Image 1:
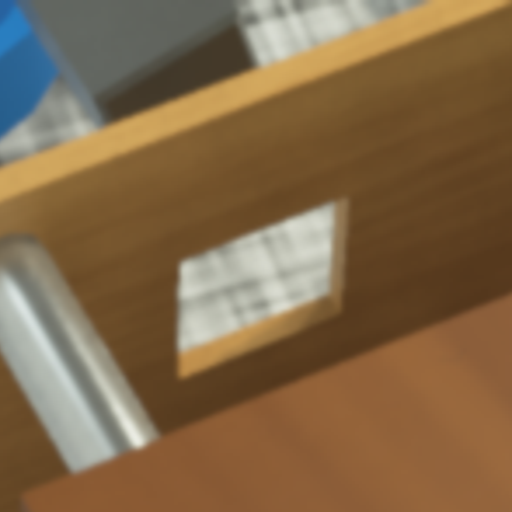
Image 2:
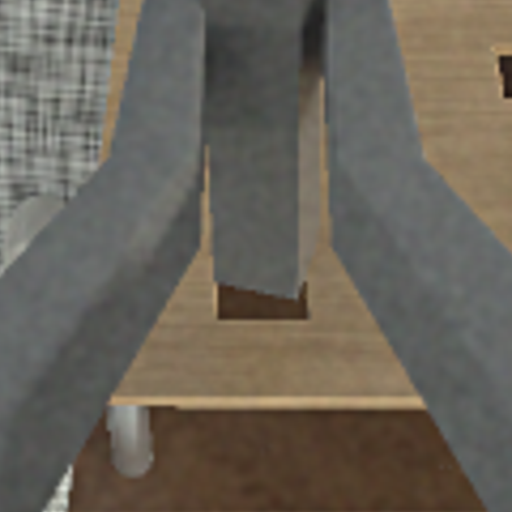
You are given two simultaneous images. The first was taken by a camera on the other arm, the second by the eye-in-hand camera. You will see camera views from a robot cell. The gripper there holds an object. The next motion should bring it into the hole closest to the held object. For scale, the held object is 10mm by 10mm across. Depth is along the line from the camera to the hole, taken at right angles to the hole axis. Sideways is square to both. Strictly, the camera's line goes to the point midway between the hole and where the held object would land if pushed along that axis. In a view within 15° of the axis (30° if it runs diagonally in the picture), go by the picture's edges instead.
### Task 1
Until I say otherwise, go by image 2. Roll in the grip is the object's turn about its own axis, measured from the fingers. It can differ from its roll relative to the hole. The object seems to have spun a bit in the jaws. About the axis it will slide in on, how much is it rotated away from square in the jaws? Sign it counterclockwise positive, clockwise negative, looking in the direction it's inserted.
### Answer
-16°

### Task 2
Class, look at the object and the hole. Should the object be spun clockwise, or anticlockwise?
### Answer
anticlockwise

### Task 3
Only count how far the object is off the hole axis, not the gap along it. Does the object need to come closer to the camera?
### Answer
No.

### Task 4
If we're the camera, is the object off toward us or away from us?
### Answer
toward us

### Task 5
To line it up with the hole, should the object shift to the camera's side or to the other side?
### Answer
the other side
